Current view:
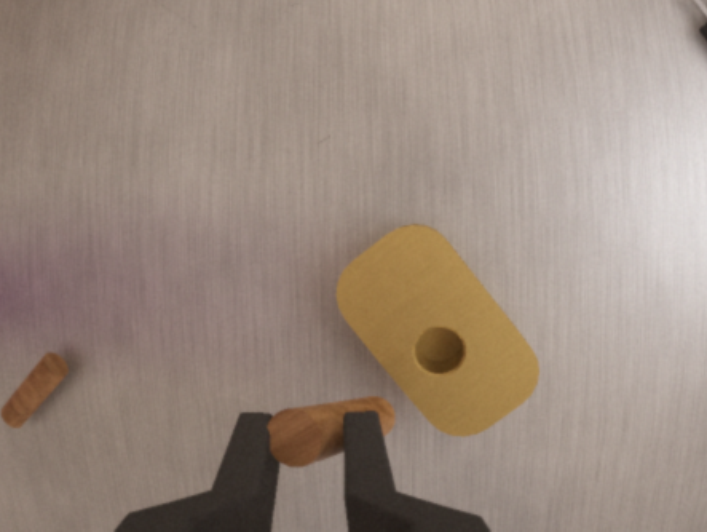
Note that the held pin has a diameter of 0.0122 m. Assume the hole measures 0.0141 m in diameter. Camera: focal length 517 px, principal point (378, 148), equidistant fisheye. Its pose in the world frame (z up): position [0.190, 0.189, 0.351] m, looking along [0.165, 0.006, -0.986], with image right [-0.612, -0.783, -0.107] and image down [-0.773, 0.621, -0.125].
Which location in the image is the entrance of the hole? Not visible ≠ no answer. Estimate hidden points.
(439, 351)

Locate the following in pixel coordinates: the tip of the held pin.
(374, 417)

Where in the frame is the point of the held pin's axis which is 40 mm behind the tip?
(307, 434)

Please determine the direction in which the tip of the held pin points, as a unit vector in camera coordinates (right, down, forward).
[0.33, 0.38, 0.86]

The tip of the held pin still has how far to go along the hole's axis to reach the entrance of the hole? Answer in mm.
10.4 mm

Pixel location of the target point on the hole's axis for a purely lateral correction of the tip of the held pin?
(439, 361)

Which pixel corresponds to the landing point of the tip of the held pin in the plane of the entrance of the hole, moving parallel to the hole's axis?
(378, 404)

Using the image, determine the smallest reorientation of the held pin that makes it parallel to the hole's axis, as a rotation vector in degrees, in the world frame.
[1, -21, 0]

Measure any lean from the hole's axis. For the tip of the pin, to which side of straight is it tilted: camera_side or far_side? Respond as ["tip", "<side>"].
["tip", "far_side"]

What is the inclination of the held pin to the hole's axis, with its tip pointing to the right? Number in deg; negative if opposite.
15.6

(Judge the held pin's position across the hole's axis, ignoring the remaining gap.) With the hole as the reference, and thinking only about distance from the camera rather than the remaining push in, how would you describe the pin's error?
Further from the camera than the target

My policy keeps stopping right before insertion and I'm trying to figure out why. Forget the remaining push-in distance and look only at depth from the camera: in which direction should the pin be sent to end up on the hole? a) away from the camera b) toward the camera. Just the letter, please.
b

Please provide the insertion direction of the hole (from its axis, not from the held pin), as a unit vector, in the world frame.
[0.00, 0.00, -1.00]
